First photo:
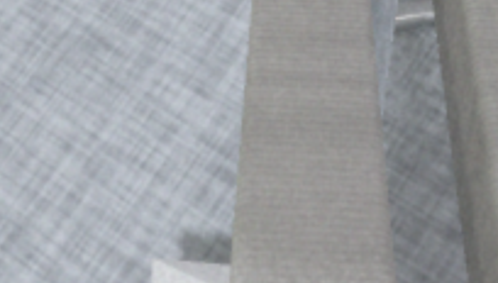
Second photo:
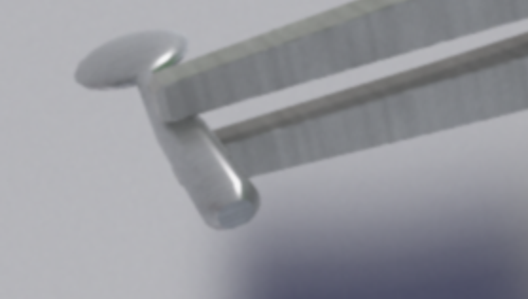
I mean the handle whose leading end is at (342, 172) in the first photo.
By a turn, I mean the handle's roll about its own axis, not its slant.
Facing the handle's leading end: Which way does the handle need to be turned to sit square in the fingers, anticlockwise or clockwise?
Clockwise

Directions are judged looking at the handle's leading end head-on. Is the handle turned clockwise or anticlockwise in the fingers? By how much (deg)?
4 degrees anticlockwise

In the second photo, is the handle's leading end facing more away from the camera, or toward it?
Toward

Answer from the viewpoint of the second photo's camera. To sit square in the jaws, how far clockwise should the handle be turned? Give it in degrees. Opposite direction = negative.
4
